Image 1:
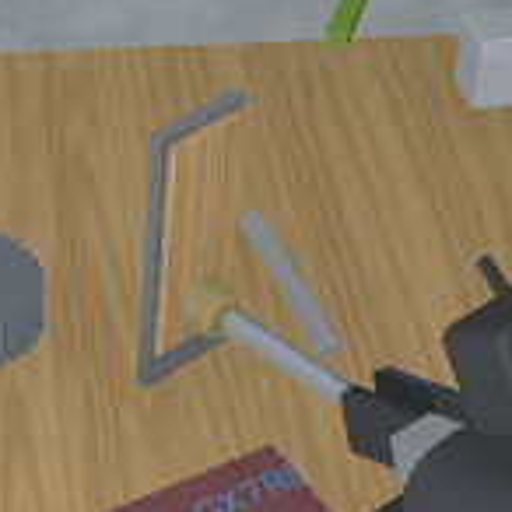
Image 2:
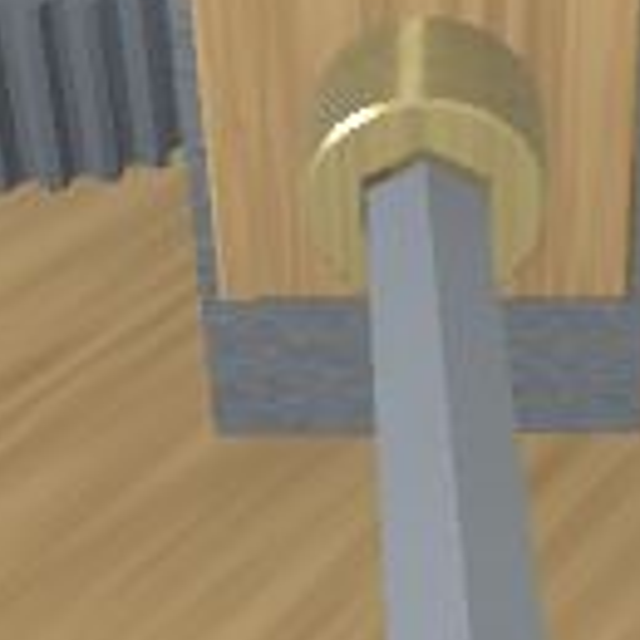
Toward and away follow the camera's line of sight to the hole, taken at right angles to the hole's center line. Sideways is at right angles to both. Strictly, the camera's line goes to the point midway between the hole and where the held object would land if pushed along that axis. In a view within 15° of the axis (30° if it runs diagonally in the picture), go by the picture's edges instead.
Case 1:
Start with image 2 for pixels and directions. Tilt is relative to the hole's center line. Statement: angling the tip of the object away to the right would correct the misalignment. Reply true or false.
true
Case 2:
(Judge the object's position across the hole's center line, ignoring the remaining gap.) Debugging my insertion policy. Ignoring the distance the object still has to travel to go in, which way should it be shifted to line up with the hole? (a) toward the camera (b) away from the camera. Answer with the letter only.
b
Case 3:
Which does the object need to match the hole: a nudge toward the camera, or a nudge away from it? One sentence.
It needs a nudge away from the camera.
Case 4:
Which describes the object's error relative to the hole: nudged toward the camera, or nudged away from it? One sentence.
It's nudged toward the camera.
